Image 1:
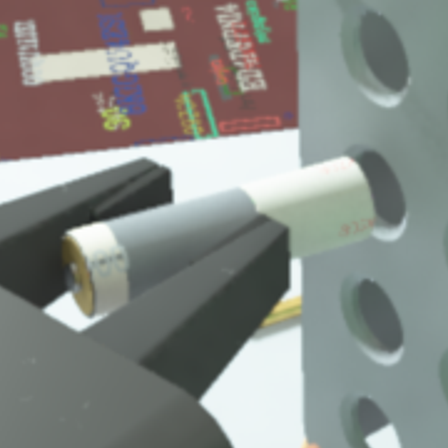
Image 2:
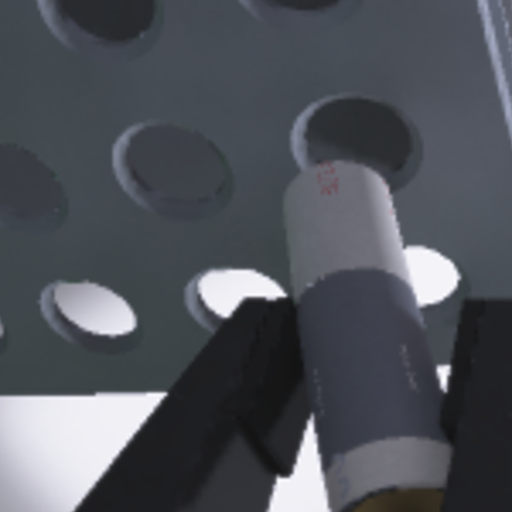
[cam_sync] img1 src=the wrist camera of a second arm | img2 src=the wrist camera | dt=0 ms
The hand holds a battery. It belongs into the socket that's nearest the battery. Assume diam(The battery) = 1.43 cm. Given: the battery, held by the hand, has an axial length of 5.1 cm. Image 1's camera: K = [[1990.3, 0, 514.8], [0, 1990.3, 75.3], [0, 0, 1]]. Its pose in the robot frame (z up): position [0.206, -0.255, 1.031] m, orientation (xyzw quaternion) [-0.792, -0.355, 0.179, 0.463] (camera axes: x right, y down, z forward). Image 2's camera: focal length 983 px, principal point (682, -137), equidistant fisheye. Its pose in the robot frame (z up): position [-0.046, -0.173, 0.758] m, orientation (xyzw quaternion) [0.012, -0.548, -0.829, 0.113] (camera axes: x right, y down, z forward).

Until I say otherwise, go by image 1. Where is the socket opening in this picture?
(372, 192)
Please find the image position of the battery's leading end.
(356, 198)
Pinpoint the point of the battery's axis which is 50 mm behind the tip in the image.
(76, 276)
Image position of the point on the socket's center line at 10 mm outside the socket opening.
(327, 213)
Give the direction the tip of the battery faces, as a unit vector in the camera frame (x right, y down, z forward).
[0.85, -0.22, 0.49]
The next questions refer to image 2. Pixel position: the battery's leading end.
(336, 202)
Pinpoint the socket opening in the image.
(357, 148)
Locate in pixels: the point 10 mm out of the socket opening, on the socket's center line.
(351, 197)
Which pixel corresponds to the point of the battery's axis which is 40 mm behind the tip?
(387, 446)
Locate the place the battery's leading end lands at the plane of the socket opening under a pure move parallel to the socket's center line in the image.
(341, 170)
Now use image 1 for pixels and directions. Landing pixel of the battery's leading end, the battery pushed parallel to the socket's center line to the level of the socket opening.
(385, 184)
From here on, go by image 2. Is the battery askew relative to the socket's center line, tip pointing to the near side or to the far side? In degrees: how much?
Far side, 3°
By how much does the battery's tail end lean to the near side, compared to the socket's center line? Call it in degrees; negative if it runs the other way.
3
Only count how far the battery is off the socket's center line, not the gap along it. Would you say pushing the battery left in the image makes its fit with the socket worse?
Yes
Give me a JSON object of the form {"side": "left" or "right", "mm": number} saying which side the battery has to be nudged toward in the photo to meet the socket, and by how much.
{"side": "right", "mm": 1.8}
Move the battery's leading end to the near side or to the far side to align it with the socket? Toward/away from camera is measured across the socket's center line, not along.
Near side
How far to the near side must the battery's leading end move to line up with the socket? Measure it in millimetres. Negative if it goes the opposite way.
4.4
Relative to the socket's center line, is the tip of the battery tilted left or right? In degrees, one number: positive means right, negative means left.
-11
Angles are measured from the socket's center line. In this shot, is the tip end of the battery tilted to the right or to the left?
It's tilted to the left.
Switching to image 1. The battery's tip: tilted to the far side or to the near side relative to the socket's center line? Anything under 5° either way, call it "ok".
Near side
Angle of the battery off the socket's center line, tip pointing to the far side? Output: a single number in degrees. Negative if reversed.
-8
